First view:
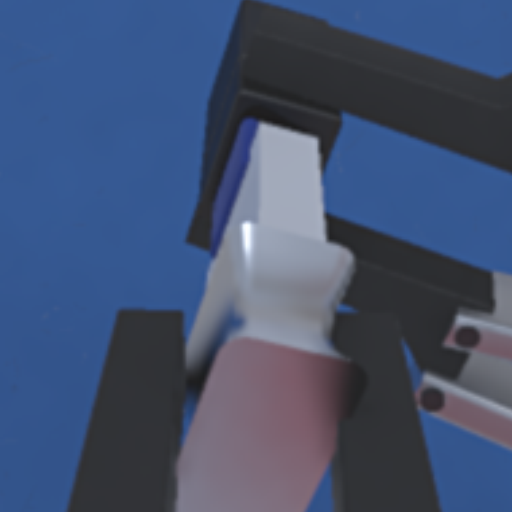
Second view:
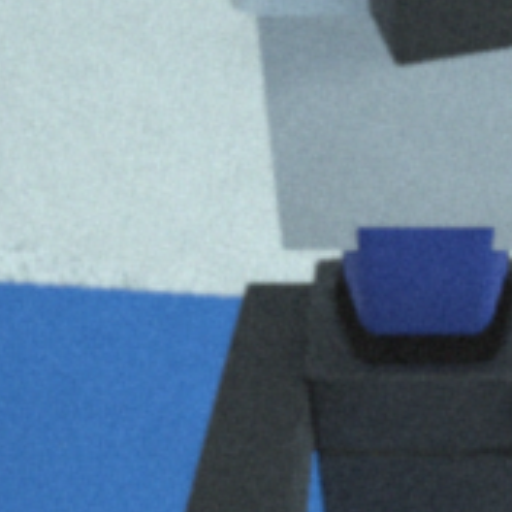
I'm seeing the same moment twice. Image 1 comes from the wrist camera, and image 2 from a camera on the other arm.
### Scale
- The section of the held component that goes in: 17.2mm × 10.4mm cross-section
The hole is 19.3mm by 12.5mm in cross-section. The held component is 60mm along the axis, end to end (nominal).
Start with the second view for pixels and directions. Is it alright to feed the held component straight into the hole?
No. Move the held component 1.2 mm to the near side. Then push it straight in.
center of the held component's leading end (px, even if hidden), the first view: [260, 171]
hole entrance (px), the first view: [268, 170]
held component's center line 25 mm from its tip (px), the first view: [259, 266]
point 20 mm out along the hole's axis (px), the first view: [268, 243]
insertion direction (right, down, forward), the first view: [0.00, -0.58, 0.81]
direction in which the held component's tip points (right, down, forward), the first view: [0.00, -0.58, 0.81]
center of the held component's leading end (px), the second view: [425, 297]
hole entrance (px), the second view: [424, 313]
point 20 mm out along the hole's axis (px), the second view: [424, 163]
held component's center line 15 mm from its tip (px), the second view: [425, 186]
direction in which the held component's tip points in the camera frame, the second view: [0.00, 0.70, 0.71]
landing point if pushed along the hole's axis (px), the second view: [425, 304]
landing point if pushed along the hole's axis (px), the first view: [260, 167]
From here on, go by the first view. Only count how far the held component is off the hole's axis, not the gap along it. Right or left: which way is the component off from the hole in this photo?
It's off to the left.
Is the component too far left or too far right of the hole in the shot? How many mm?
Left, 1.2 mm
